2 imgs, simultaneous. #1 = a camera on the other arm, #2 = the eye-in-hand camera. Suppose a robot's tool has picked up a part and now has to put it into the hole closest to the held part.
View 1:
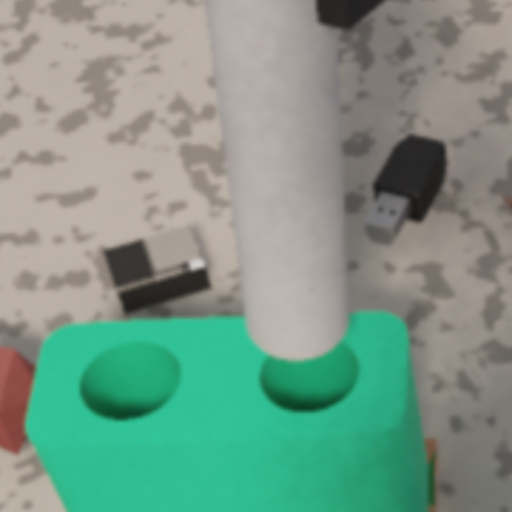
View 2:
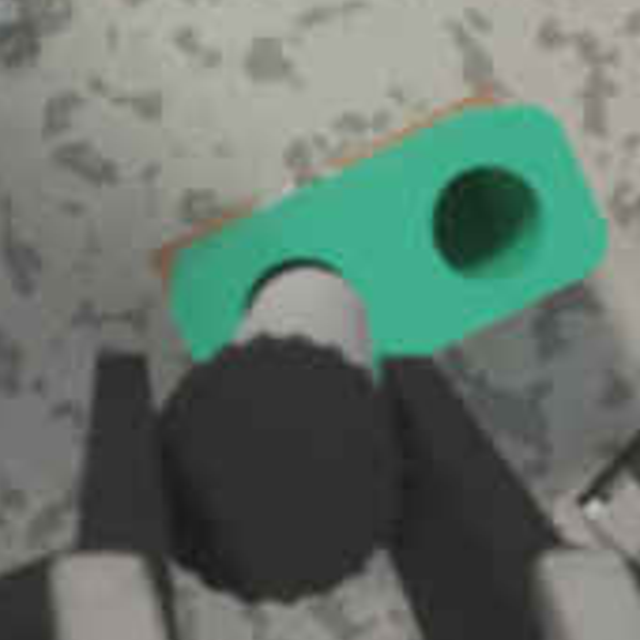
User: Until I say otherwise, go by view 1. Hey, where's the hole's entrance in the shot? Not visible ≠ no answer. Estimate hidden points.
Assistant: (309, 373)

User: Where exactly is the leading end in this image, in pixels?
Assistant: (297, 321)

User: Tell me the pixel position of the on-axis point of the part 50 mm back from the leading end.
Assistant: (283, 150)

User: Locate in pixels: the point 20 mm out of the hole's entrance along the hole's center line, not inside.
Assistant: (294, 311)

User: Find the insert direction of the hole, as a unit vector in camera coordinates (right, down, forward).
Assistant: [-0.03, 0.61, 0.79]

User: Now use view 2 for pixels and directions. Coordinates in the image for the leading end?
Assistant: (309, 329)

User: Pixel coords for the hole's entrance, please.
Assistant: (301, 315)

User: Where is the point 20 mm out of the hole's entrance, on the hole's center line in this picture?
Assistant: (311, 331)

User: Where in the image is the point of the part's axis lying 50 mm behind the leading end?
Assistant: (297, 378)

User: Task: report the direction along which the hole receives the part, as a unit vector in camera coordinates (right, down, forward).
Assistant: [0.03, -0.08, 1.00]

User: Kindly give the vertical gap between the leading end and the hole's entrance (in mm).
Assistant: 16.5 mm

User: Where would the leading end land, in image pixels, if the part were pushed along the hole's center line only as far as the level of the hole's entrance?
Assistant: (301, 316)

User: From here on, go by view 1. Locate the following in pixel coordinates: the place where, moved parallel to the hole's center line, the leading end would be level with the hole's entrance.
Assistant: (310, 372)

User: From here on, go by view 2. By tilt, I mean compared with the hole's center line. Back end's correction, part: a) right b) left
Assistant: a

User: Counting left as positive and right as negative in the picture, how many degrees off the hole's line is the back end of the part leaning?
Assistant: 7°

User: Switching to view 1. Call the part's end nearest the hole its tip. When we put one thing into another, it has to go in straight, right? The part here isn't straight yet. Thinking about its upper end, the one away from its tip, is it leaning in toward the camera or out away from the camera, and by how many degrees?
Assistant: In toward the camera, 4 degrees.

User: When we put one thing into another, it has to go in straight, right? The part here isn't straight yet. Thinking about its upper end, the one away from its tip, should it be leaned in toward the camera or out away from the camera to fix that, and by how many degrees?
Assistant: Out away from the camera, 4 degrees.
